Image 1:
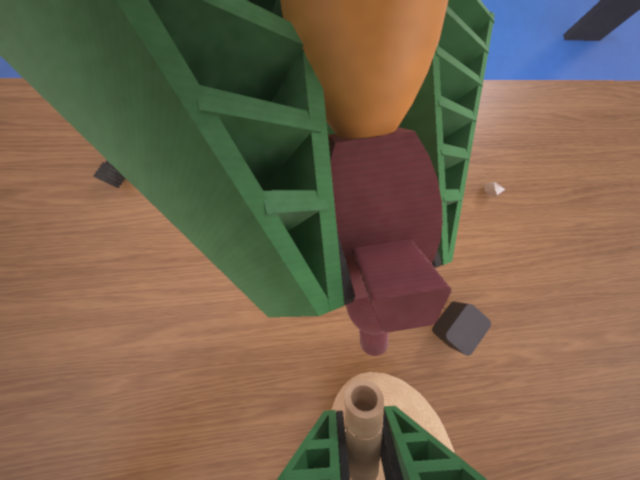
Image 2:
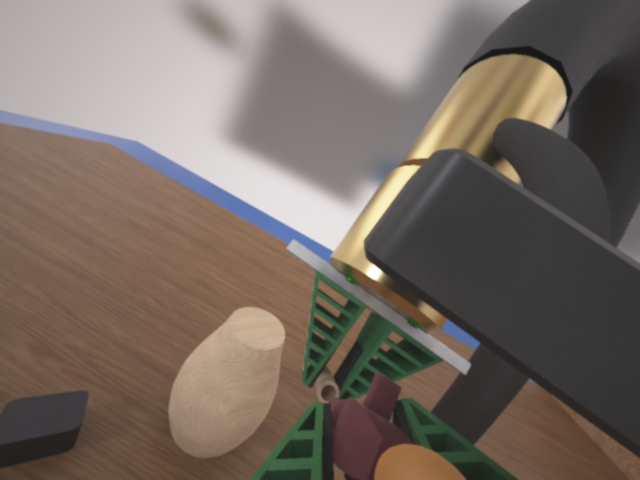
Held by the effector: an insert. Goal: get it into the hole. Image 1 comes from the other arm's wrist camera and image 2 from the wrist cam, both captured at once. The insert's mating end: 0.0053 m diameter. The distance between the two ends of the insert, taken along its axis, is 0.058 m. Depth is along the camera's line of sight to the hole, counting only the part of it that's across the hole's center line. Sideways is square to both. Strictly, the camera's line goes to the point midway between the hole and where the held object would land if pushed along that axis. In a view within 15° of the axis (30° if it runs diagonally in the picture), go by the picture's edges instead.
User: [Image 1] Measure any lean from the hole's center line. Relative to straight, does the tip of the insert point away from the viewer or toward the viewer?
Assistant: away
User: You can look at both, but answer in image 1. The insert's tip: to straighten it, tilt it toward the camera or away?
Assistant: Toward, by 9°.
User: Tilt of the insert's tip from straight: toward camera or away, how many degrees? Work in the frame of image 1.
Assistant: Away, 9°
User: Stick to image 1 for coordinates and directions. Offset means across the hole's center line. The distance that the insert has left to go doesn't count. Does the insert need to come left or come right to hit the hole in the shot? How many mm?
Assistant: Left, 1.6 mm
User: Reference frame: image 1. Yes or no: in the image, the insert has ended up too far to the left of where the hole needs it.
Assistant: No
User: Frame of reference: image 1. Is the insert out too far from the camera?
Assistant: No
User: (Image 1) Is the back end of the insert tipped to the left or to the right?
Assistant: left
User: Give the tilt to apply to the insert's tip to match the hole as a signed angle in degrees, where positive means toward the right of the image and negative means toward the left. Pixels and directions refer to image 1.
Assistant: -3°
